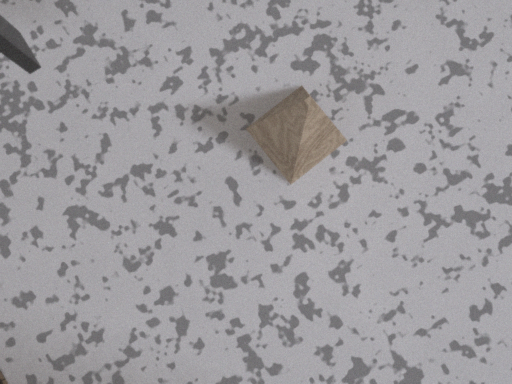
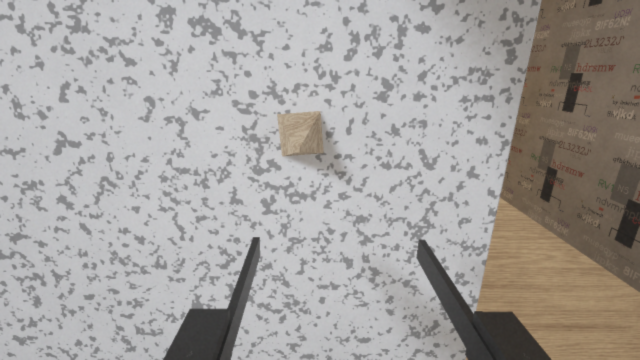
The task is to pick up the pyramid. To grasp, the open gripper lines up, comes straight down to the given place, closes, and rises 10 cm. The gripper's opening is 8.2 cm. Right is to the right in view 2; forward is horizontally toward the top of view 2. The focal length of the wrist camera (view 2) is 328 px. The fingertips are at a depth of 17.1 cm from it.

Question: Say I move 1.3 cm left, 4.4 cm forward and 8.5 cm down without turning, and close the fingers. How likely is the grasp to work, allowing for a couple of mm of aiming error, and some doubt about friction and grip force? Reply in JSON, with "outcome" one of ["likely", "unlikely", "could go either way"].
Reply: {"outcome": "likely"}
